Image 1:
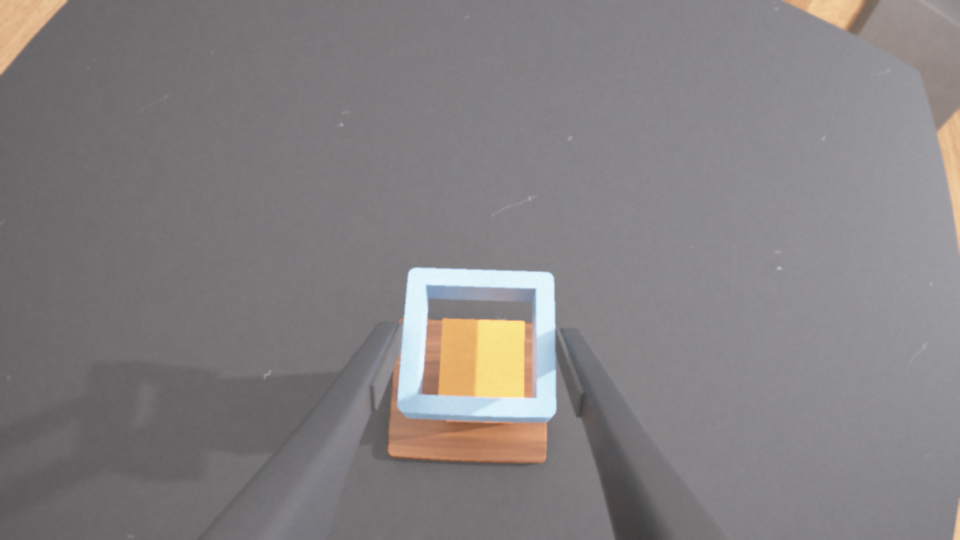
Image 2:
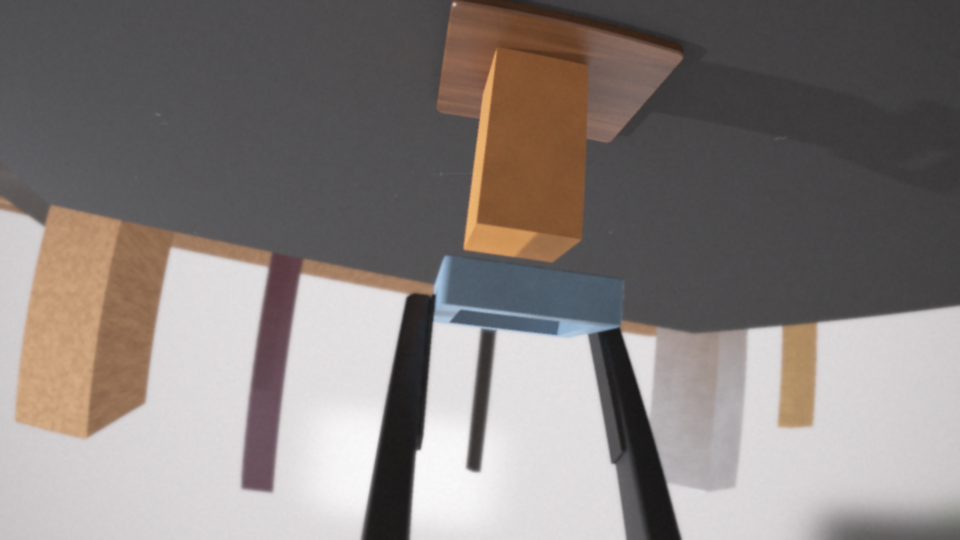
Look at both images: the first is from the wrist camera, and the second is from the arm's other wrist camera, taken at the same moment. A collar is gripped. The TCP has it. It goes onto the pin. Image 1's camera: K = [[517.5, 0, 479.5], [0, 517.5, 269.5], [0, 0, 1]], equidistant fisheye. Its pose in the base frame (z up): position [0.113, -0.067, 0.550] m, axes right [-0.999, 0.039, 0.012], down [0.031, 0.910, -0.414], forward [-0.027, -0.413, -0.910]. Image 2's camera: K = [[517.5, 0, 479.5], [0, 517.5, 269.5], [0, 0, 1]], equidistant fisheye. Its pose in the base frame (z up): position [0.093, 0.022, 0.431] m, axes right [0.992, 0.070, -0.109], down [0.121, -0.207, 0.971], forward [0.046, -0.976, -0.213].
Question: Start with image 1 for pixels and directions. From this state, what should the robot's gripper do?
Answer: It's lined up and straight, so slide it straight on.
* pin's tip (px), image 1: (482, 359)
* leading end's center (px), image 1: (478, 350)
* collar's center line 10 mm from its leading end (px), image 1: (478, 340)
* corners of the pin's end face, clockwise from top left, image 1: (442, 318), (524, 321), (523, 401), (438, 398)
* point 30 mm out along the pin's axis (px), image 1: (484, 329)
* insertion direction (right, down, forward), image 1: [-0.01, 0.41, 0.91]
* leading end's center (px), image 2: (519, 282)
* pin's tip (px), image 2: (518, 244)
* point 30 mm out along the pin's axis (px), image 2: (506, 361)
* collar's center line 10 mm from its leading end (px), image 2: (515, 321)
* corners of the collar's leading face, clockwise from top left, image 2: (445, 253), (627, 278), (571, 303), (434, 285)
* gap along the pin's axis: 9.9 mm
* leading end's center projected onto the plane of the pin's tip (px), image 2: (523, 245)
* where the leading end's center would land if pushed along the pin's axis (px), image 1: (478, 359)
